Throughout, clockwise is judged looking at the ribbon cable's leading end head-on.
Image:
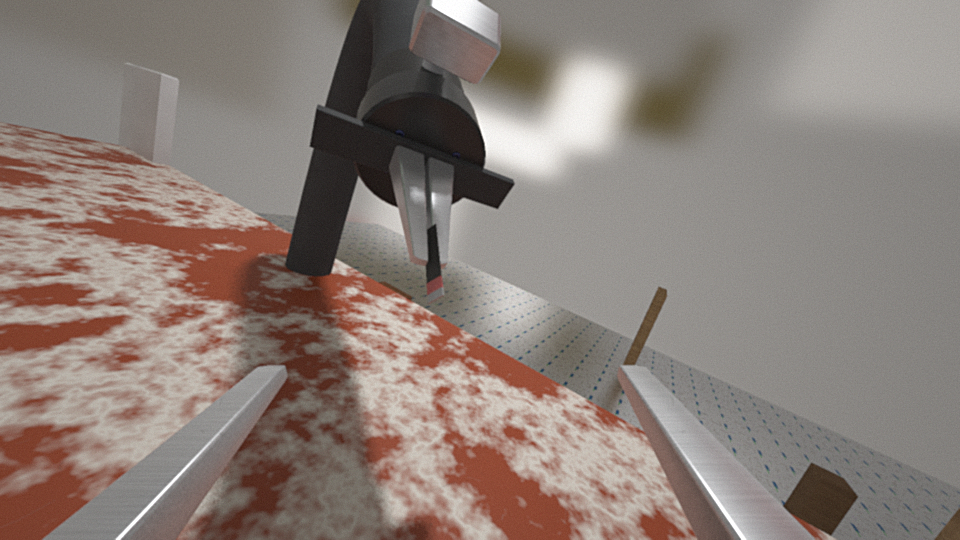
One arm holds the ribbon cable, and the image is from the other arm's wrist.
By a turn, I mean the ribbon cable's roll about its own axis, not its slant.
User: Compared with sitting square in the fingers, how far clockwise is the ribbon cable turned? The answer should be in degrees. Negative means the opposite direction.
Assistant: 27
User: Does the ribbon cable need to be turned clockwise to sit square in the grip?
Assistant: no
